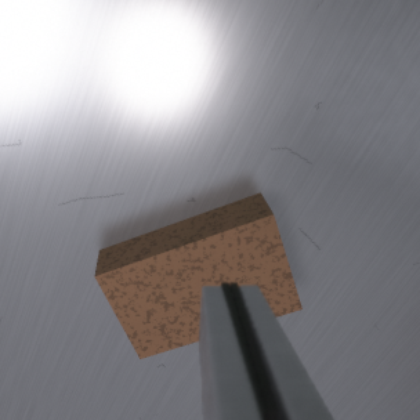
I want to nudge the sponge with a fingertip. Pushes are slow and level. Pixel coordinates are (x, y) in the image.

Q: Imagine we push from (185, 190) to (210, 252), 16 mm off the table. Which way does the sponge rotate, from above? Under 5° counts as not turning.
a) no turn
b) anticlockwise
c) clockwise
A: c
